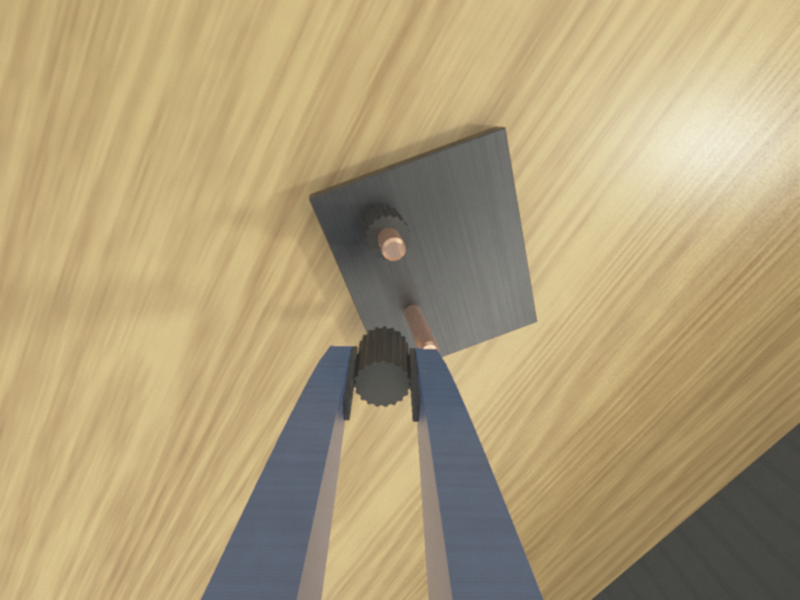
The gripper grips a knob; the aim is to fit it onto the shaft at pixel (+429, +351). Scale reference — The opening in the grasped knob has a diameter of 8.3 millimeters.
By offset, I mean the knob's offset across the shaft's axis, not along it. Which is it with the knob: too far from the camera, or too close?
Too close to the camera, 16.0 mm.
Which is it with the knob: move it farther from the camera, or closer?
Move it farther from the camera, 16.0 mm.
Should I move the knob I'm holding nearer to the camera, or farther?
I should move it farther.
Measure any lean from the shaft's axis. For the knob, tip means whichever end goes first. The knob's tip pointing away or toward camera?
away
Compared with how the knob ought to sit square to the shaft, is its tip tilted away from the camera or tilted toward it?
Away from the camera
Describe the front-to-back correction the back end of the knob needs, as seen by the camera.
Leaning away from the camera
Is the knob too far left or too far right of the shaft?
left
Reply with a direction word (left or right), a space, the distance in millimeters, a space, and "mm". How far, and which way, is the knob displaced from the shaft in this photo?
left 15.3 mm
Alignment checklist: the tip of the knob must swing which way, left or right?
left
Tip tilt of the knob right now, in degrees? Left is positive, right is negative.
-8.1°
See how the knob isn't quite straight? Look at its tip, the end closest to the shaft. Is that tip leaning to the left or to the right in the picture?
Right
